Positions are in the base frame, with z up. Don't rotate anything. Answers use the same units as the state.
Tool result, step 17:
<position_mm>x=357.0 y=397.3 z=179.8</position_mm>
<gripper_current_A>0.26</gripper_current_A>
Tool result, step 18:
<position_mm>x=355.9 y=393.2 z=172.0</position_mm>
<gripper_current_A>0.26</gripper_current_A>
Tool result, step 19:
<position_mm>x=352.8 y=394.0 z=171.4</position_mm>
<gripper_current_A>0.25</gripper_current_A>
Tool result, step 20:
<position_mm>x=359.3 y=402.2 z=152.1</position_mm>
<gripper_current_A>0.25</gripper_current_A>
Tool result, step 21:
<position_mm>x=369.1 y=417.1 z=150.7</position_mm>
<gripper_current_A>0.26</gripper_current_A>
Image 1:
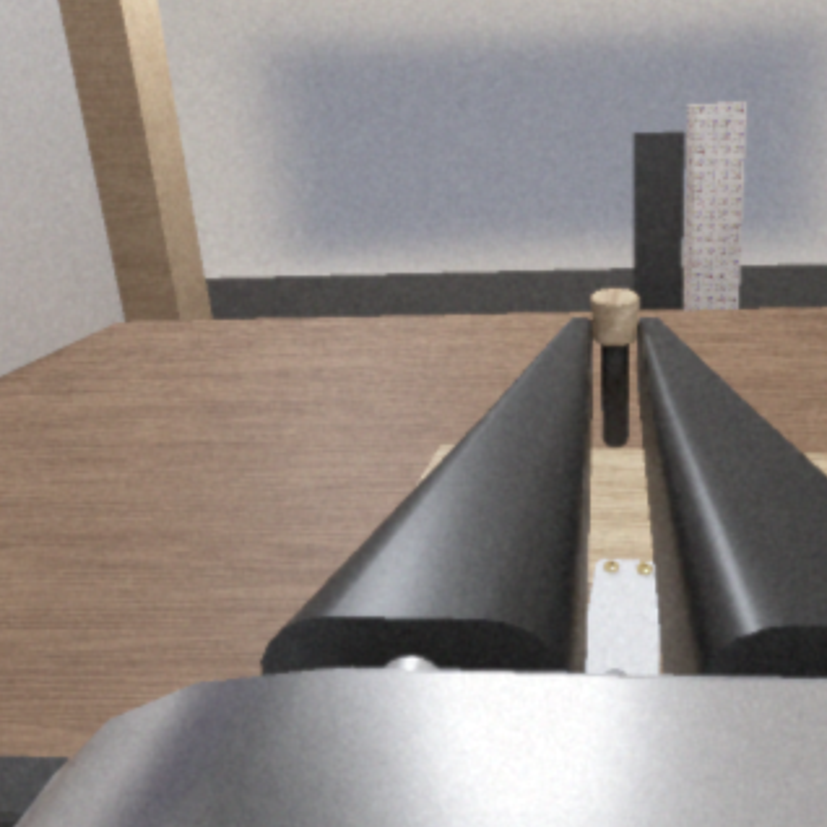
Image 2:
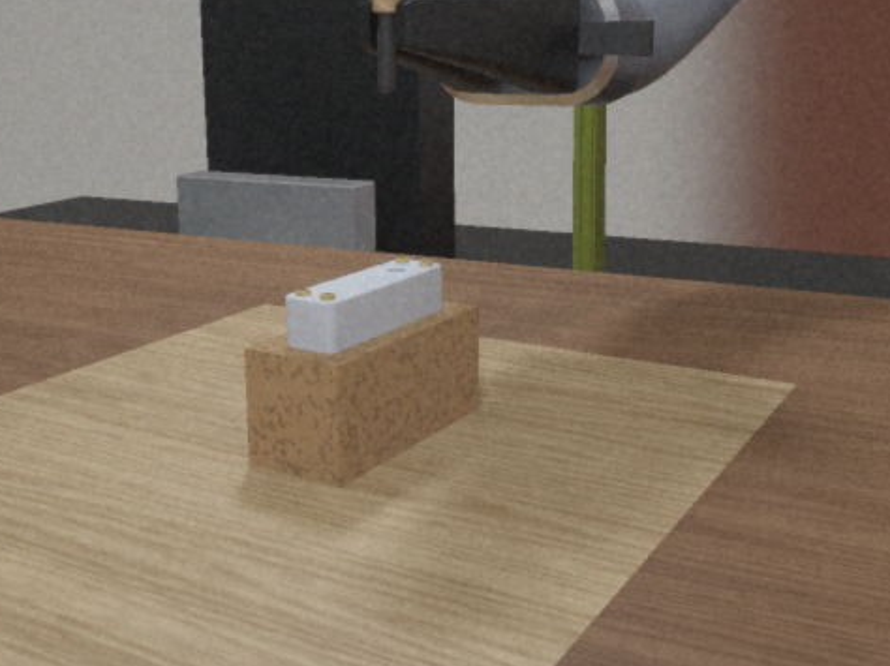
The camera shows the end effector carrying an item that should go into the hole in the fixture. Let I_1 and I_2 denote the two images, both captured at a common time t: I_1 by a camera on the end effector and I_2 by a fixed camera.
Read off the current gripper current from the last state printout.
0.26 A
